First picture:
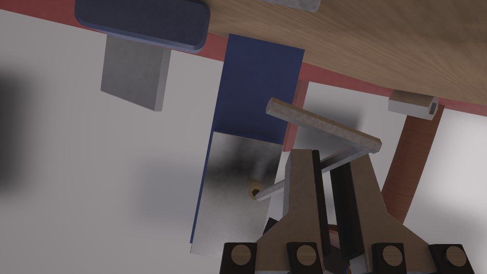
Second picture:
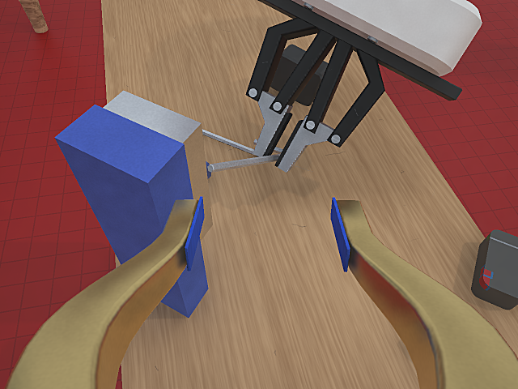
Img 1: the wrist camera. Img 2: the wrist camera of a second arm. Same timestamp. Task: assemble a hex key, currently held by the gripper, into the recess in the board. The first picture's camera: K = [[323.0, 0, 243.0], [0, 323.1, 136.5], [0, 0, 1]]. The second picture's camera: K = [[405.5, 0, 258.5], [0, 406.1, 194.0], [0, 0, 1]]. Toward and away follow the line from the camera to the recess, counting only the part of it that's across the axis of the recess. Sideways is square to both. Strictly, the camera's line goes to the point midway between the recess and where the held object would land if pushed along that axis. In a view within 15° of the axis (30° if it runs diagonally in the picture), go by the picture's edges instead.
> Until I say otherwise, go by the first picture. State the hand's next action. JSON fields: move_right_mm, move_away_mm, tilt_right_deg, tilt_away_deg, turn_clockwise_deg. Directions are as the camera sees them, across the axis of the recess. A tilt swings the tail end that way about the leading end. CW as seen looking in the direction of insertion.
{"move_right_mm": -1.0, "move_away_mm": 0.6, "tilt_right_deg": -22, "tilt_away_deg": 29, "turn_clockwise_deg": -8}

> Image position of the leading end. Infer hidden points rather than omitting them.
[258, 196]

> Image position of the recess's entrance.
[256, 192]

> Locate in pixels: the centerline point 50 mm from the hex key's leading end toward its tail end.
[314, 170]

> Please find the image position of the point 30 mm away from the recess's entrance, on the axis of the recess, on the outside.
[260, 221]

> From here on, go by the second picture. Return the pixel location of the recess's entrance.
[200, 176]

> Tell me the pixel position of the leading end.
[210, 168]

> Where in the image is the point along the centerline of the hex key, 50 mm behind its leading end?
[268, 159]

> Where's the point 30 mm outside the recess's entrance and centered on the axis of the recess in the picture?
[235, 134]

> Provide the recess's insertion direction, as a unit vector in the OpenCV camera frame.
[-0.48, 0.69, -0.54]

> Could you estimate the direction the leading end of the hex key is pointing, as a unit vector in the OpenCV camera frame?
[-0.54, 0.16, -0.83]

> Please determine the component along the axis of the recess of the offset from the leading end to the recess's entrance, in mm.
7.0 mm

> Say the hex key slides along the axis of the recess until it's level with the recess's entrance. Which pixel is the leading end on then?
[201, 178]

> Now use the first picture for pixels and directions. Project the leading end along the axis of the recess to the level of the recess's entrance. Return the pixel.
[258, 191]

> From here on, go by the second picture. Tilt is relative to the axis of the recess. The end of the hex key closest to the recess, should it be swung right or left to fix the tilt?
It should be swung right.

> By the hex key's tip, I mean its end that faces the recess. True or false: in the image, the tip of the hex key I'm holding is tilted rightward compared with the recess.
False
